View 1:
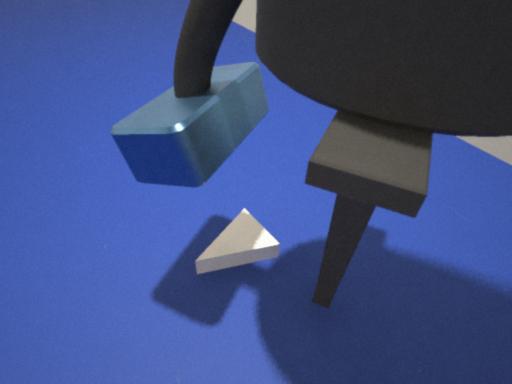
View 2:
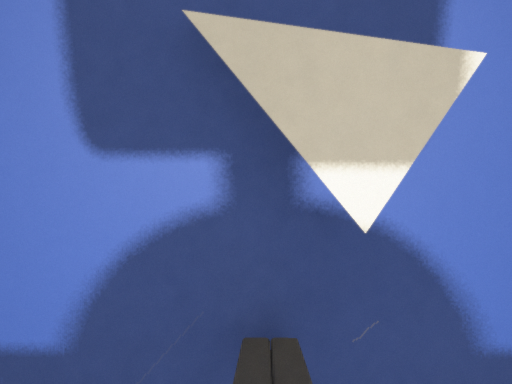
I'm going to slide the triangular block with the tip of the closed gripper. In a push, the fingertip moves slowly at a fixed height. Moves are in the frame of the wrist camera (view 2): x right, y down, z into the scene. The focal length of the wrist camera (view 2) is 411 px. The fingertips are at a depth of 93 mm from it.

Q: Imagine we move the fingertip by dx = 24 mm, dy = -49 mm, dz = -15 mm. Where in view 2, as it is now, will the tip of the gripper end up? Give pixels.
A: [397, 132]

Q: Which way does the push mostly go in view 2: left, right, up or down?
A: up

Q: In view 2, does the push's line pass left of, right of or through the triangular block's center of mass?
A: Right of it

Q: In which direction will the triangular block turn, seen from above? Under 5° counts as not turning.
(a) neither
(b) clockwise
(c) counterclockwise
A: c
